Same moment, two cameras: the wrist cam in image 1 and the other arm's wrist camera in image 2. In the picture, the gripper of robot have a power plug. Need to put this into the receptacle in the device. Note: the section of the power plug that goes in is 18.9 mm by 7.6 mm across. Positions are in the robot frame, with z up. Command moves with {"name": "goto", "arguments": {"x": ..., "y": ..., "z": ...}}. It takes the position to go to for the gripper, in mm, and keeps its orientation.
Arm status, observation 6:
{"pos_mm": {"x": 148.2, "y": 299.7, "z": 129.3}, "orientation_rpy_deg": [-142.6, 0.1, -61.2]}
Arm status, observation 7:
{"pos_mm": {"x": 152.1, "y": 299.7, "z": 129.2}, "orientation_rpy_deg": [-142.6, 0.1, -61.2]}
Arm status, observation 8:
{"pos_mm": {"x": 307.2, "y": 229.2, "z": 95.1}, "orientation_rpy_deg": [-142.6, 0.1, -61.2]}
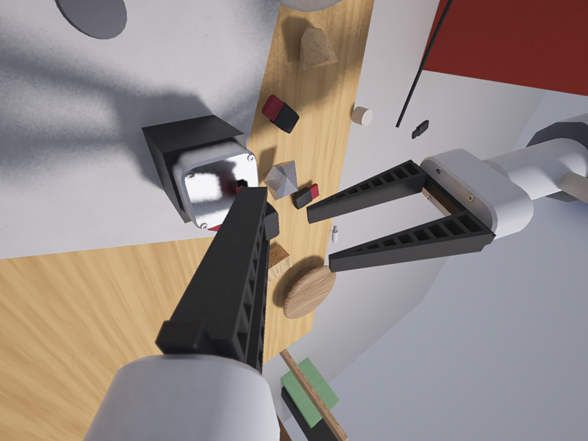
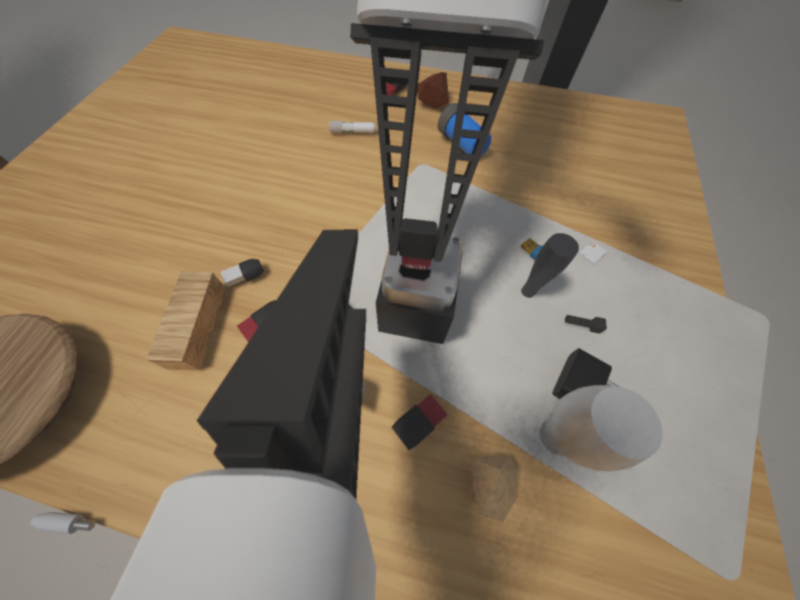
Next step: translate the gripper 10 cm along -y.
{"name": "goto", "arguments": {"x": 307.2, "y": 129.2, "z": 95.1}}

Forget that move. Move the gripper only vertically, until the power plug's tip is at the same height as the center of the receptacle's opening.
{"name": "goto", "arguments": {"x": 307.2, "y": 229.2, "z": 88.9}}
